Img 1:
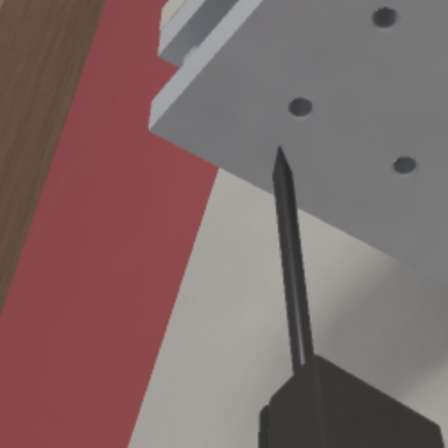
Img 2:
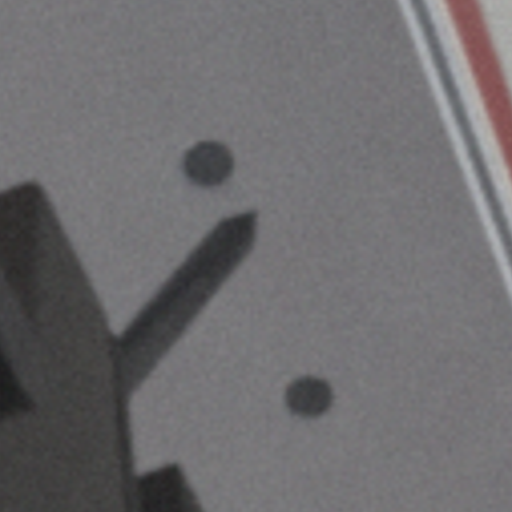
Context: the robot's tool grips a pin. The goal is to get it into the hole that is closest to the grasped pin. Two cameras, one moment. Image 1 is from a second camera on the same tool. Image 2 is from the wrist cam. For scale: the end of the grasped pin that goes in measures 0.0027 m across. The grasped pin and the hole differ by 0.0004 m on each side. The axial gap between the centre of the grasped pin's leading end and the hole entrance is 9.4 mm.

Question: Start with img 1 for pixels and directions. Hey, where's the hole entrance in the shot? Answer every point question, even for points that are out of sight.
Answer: (300, 109)

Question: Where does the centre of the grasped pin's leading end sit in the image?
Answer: (279, 146)

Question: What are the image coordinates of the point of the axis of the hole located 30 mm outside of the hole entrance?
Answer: (308, 282)

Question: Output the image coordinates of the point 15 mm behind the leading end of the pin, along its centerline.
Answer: (291, 255)

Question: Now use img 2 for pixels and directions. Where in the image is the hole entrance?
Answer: (207, 166)

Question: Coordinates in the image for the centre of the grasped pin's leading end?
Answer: (254, 213)

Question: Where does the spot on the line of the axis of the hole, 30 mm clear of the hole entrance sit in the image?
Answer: (184, 416)

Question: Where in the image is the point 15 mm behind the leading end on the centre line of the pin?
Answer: (170, 311)

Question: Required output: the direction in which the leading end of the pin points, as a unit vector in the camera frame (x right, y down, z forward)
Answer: [0.41, -0.37, 0.83]

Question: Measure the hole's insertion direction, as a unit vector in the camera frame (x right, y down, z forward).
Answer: [0.13, -0.47, 0.87]

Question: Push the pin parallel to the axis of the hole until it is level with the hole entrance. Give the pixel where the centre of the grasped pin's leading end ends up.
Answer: (257, 145)

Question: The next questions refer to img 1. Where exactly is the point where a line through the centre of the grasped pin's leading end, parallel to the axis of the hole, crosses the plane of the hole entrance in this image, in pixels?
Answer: (278, 99)

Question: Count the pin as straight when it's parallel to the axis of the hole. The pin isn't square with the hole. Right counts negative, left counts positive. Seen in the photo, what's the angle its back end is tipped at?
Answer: -4.3°

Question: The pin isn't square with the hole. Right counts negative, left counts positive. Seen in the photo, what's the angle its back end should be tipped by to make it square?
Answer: 4.3°

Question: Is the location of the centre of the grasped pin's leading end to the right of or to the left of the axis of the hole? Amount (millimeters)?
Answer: 3.0 mm left

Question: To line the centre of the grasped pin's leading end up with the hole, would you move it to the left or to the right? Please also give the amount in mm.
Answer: 3.0 mm right

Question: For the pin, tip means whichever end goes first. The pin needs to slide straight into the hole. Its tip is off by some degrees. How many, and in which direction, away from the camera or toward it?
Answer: 16.9 degrees, toward the camera.

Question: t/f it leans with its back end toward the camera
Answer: false

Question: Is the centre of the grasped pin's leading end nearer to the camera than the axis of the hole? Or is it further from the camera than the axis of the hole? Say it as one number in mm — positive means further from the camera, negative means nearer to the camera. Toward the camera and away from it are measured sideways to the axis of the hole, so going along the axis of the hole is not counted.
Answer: -2.0

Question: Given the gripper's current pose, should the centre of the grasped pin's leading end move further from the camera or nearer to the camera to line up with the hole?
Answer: further

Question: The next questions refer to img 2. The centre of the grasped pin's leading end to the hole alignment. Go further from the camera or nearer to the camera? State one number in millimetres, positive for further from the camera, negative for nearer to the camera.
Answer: +1.8

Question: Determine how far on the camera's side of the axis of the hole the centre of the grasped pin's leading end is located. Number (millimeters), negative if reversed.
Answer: +1.8
